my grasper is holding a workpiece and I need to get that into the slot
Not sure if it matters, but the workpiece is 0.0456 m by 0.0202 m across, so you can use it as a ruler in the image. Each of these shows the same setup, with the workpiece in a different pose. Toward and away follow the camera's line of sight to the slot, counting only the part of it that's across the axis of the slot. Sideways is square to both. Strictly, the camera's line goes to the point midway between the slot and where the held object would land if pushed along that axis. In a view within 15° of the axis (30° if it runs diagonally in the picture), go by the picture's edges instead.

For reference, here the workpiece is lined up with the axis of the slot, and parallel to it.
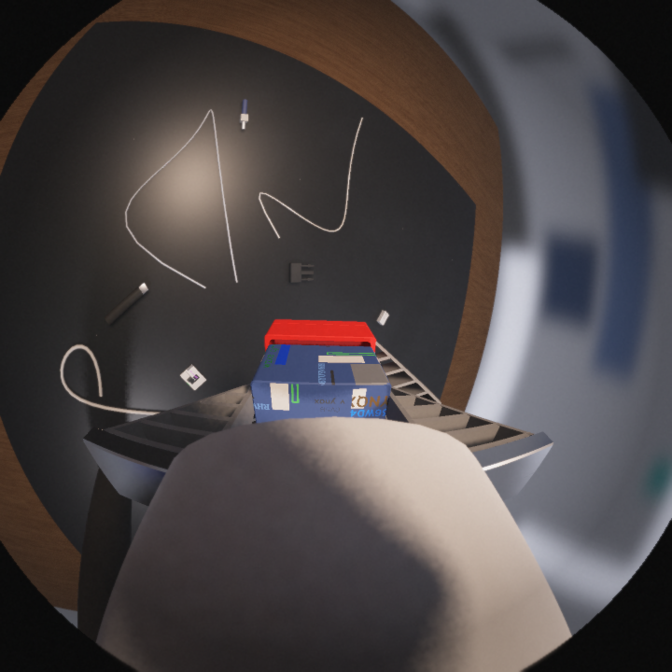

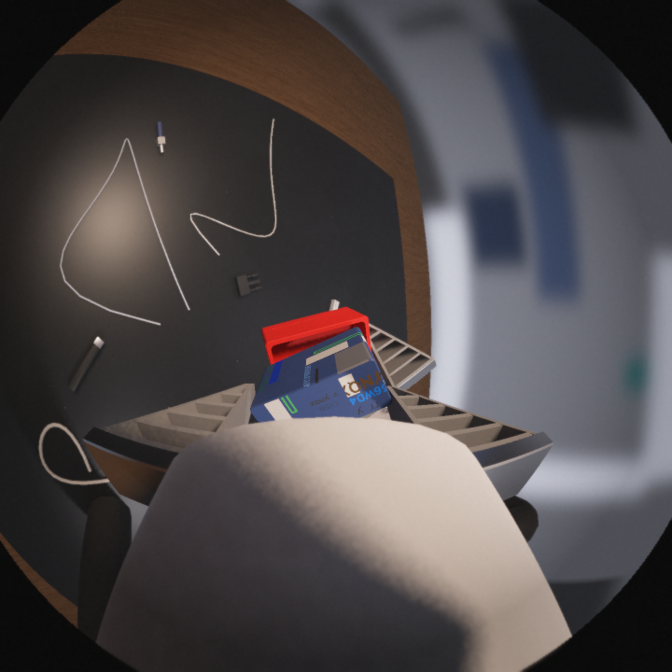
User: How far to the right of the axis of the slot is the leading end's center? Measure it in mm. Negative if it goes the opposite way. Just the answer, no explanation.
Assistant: -4.3
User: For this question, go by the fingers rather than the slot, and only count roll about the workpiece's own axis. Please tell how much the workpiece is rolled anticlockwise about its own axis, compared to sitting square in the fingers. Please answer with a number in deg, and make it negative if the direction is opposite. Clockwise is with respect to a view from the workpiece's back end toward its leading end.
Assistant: +27
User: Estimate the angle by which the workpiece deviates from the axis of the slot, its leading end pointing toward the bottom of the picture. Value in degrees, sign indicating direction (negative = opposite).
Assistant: -2

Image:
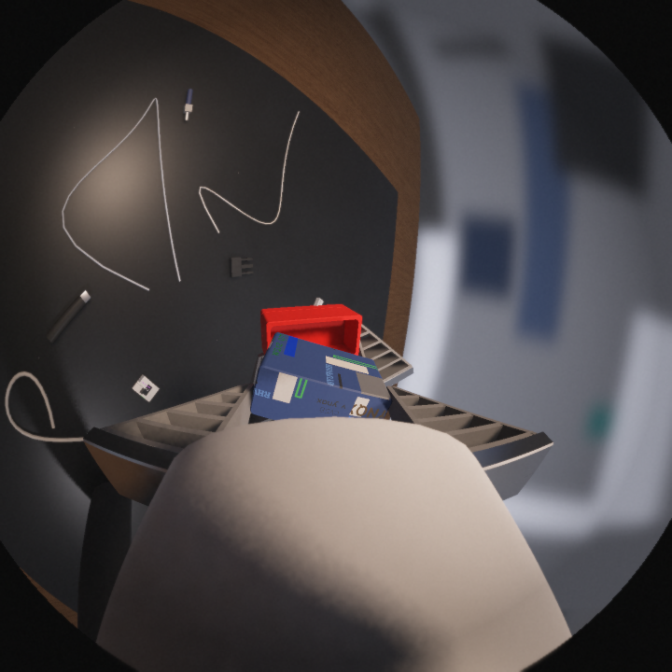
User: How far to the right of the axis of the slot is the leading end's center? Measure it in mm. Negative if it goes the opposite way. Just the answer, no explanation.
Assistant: -6.1
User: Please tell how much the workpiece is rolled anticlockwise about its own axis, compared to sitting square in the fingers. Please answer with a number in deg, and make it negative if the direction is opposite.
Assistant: -16
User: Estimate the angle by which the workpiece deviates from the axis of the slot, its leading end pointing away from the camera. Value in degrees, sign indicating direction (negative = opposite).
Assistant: +13

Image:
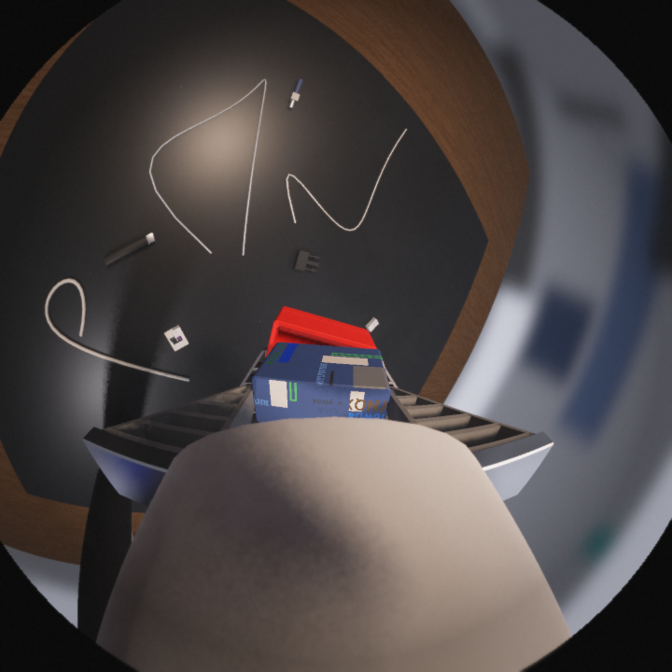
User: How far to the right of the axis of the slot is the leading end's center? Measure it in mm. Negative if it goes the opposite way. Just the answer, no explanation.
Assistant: +3.0
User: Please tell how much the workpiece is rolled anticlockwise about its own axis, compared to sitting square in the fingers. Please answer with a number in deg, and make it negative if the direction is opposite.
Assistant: 0
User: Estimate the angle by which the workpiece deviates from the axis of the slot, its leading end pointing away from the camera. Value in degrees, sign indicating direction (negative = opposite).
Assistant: +2

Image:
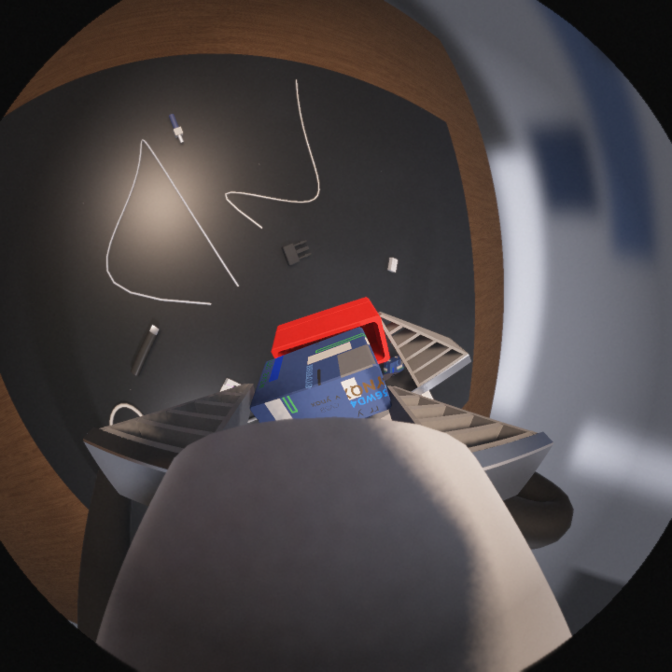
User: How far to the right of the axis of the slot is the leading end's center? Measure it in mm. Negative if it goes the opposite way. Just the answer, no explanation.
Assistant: -6.0
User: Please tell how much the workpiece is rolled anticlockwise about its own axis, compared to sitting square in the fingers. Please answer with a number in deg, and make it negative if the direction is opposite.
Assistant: +24
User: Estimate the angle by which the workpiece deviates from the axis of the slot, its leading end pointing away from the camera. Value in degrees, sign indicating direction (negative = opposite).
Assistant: +5
